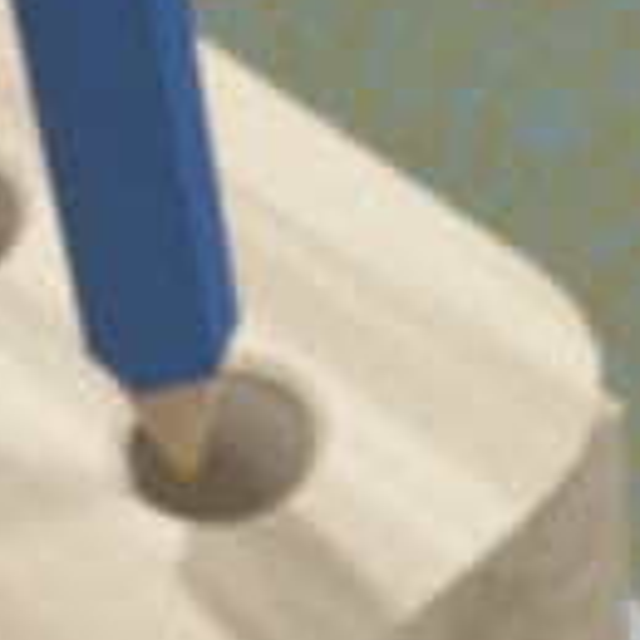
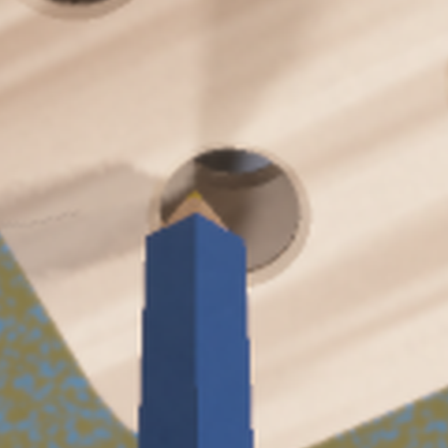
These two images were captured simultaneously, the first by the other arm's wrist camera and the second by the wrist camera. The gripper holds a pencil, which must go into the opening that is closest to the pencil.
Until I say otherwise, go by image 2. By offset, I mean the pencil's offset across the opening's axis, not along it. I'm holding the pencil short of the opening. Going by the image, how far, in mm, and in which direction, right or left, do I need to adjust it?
2.8 mm, right
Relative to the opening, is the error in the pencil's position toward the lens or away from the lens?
Toward the lens
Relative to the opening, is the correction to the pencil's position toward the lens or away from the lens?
Away from the lens
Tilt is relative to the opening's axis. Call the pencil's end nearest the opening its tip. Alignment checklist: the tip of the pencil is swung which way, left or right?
left
